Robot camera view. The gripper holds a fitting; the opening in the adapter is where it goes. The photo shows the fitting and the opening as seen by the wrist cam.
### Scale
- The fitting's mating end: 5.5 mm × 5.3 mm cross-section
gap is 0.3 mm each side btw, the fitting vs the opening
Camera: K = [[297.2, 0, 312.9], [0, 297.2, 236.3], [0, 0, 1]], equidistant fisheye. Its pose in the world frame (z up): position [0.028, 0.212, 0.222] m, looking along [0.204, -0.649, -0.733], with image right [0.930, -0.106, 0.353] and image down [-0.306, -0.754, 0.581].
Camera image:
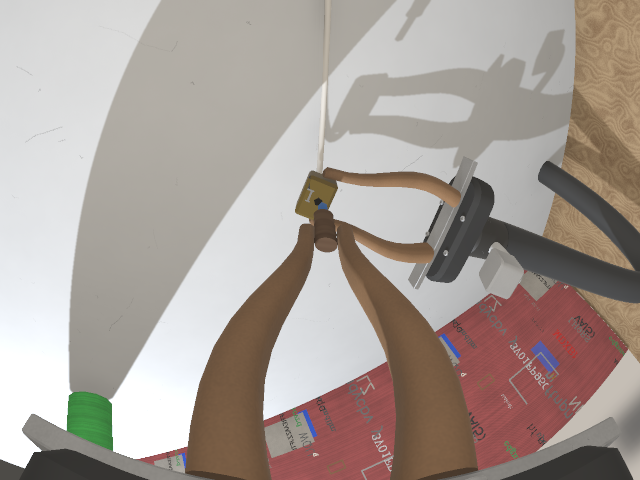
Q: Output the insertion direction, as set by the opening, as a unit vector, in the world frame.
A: [0.33, -0.28, -0.90]
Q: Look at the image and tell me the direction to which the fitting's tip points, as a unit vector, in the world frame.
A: [0.31, -0.26, -0.91]
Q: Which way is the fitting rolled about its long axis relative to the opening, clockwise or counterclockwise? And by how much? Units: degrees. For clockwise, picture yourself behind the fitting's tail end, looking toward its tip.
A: Can't tell exactly from this view: probably between 14° clockwise and 18° counterclockwise. A closer look or another angle would help.
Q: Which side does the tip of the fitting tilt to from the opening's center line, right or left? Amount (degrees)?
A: 1° left
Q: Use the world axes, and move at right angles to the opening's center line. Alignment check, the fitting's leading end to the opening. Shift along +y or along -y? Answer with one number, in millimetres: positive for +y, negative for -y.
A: -5
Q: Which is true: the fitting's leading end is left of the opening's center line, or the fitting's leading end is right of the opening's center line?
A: right
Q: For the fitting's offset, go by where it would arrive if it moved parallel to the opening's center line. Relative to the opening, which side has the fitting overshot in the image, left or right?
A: Right
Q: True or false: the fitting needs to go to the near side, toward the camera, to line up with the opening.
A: False
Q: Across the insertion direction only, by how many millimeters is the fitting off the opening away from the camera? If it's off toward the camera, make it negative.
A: -6 mm
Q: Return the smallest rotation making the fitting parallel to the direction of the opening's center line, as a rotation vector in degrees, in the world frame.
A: [-1, -1, 0]
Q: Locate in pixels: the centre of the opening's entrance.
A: [318, 201]
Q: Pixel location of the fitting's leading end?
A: [322, 206]
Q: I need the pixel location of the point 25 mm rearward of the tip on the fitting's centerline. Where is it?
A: [324, 222]
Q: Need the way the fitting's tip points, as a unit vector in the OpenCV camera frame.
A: [0.00, -0.43, 0.90]
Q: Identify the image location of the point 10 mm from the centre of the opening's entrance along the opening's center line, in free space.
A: [318, 206]
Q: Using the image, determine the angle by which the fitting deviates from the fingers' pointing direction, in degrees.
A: 1
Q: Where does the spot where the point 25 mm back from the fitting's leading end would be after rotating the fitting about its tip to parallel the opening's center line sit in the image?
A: [323, 221]
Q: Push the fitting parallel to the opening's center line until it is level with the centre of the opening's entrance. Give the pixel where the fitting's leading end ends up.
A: [322, 194]
